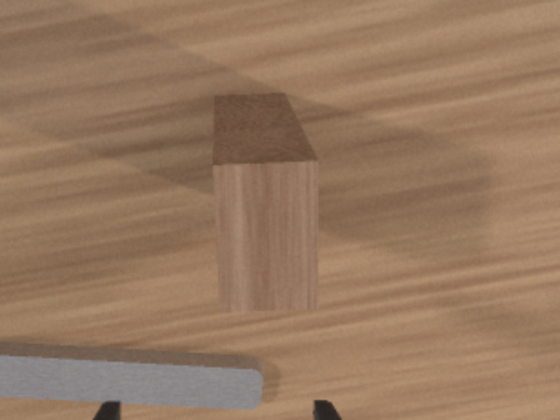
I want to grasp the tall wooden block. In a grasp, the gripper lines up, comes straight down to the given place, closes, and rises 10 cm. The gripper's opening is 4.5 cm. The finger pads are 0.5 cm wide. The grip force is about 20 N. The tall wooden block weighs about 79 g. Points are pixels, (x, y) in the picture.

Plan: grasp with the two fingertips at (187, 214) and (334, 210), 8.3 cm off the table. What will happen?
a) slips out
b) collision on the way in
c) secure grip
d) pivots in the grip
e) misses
c
